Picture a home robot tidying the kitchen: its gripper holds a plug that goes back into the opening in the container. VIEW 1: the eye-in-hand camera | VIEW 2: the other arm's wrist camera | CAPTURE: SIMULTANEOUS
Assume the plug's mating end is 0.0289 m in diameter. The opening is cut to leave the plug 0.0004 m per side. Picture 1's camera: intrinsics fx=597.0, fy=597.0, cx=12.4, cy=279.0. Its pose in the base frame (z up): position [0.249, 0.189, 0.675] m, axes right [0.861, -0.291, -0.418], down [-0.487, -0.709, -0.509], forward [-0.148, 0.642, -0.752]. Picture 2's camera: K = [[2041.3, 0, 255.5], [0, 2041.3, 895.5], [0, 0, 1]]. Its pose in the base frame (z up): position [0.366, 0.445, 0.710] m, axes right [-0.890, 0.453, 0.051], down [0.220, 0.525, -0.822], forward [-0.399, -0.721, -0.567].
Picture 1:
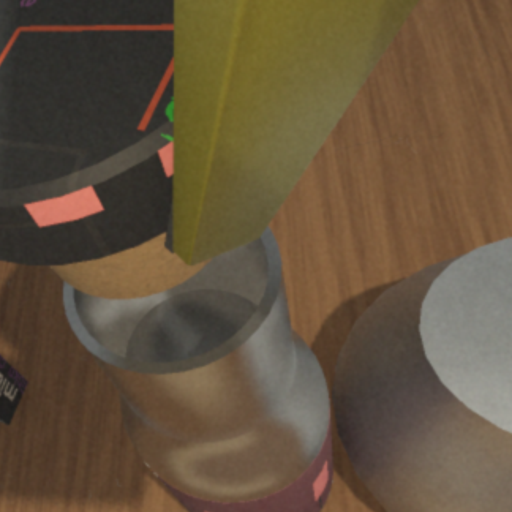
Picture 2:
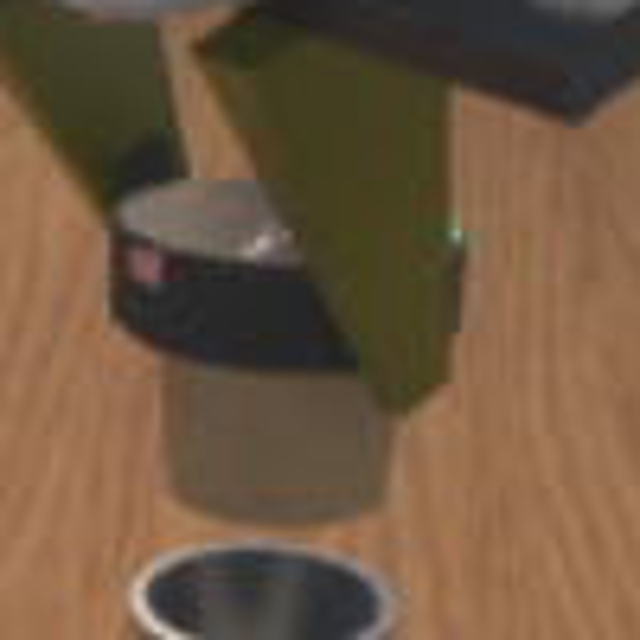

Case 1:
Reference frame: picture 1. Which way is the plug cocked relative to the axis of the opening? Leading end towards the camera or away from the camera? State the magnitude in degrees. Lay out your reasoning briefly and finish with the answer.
If it were straight, the plug would be seen about 41° from end-on
It's seen about 38° from end-on
Its rear end leans 41 - 38 = 3° towards the camera, so its leading end points away from the camera
Final answer: Away, 3°
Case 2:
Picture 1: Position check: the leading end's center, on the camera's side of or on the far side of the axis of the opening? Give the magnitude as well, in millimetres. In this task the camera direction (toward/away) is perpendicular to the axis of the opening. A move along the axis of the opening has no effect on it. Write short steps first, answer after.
Picture 1: leading end at (133, 212), opening at (164, 273)
Picture 2: leading end at (276, 486), opening at (263, 598)
Let g be the gap along the axis, d the offset away from picture 1's camera, and s the offset to the right in picture 1
s ≈ -0.5 mm
In picture 1 it looks 9.3 mm out along the axis: 0.56 g + 0.83 d = 9.3
In picture 2 it looks 13.4 mm out along the axis: 0.9 g - 0.41 d - 0.16 s = 13.4
Solving: g = 15.2 mm, d = 0.9 mm
Final answer: Far side, 0.9 mm
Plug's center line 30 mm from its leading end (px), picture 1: (52, 38)
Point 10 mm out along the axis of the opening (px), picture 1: (148, 237)
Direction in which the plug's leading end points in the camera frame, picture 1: [0.42, 0.48, 0.78]
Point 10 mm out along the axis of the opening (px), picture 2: (267, 524)
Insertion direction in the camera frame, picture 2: [-0.05, 0.82, 0.57]
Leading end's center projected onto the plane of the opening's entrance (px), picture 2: (269, 601)
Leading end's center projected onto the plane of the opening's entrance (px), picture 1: (159, 270)
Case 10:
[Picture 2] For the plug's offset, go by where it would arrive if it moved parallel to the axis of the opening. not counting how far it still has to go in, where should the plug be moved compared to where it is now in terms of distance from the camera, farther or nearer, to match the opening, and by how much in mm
farther, 0.6 mm
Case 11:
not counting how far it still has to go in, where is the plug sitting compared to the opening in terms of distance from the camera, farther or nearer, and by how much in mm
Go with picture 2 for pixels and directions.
nearer, 0.6 mm
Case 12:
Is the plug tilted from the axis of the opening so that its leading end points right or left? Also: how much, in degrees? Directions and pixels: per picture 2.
Right, 1°
